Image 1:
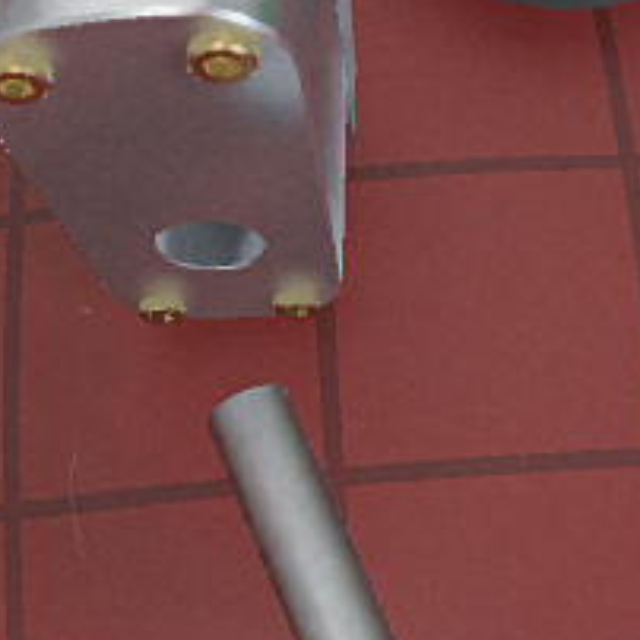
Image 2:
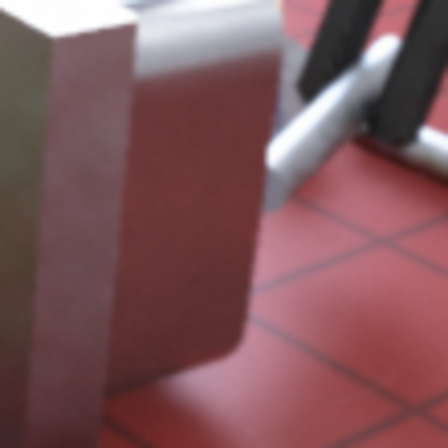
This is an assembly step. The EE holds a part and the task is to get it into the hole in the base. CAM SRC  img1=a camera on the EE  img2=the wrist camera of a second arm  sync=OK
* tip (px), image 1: (248, 409)
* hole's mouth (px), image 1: (210, 247)
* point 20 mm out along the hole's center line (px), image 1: (200, 431)
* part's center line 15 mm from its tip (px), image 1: (304, 542)
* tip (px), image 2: (262, 188)
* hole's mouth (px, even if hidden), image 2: (195, 218)
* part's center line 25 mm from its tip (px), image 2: (325, 127)
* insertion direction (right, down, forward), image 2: [-0.79, 0.25, -0.56]
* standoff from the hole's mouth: 17.6 mm
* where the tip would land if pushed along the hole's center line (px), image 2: (175, 211)
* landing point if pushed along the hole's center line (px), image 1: (255, 248)

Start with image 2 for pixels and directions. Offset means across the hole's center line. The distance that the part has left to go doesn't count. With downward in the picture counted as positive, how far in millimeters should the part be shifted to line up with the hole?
+1.7 mm

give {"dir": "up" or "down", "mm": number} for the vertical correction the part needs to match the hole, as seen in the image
{"dir": "down", "mm": 1.7}

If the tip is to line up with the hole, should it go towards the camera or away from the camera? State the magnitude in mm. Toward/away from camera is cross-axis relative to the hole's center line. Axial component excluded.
4.3 mm towards

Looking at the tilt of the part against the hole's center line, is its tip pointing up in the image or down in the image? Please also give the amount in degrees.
17 deg down

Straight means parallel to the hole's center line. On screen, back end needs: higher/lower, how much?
Lower, 17°

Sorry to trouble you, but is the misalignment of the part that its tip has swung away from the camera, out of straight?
No

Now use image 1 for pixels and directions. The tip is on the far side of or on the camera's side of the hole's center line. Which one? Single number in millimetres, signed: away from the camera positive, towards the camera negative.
0.1

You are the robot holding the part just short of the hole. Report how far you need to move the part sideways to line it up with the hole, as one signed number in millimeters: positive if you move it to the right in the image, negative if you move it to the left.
-4.6 mm

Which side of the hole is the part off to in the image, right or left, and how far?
Right, 4.6 mm

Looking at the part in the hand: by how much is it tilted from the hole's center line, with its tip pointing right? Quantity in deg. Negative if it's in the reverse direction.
-22

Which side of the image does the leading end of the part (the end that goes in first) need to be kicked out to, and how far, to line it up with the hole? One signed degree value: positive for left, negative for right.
-22°
